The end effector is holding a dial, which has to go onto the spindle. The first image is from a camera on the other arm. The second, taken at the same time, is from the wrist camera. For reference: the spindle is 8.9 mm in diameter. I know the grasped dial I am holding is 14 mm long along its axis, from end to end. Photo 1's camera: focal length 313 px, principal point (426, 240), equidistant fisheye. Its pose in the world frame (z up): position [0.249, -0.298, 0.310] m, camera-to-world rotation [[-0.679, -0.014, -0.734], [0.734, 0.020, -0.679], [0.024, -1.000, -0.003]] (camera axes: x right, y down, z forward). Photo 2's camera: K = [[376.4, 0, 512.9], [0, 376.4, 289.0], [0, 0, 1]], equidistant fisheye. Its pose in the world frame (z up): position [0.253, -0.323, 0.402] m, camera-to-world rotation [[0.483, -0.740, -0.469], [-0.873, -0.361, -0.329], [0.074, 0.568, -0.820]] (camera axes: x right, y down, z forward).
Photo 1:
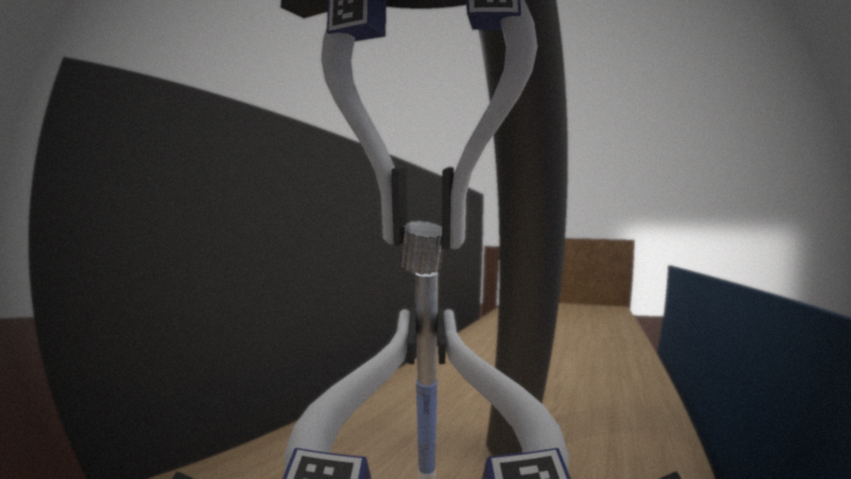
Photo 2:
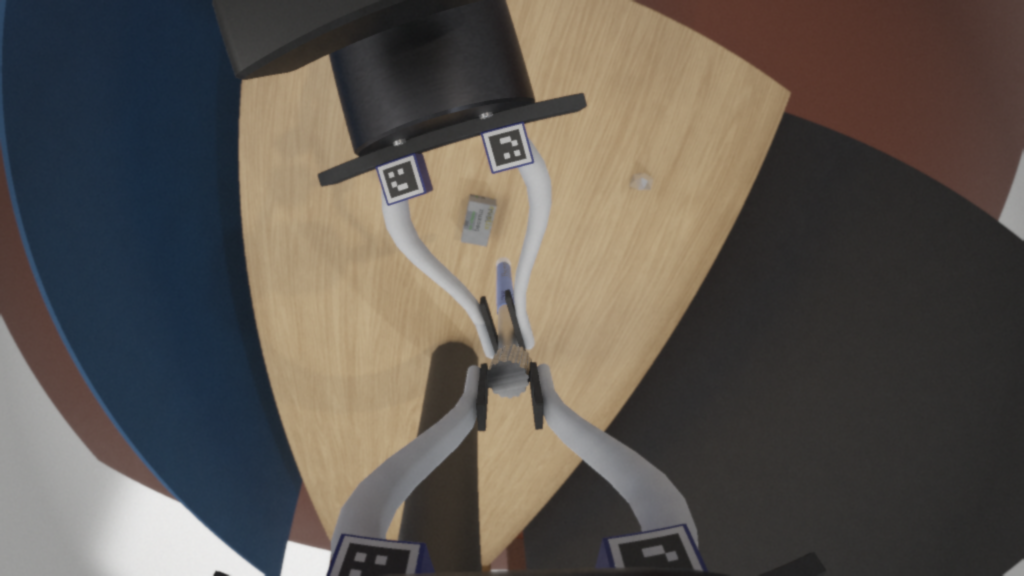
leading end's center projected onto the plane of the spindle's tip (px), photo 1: (420, 277)
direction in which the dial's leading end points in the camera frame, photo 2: [0.12, -0.24, 0.96]
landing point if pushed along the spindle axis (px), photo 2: (512, 355)
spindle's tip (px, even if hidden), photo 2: (509, 368)
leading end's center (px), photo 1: (420, 264)
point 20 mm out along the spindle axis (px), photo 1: (426, 223)
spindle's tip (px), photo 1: (426, 272)
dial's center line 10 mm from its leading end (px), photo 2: (509, 374)
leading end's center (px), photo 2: (512, 362)
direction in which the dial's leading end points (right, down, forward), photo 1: [-0.12, 0.91, 0.39]
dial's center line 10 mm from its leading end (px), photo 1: (423, 240)

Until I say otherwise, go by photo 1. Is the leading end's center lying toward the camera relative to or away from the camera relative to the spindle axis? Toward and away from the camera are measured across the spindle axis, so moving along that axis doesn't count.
toward

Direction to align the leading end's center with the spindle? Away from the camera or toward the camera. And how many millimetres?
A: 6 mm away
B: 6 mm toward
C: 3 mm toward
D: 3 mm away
A
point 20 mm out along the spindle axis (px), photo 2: (511, 398)

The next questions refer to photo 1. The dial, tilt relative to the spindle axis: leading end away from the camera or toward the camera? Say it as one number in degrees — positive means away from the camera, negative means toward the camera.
10
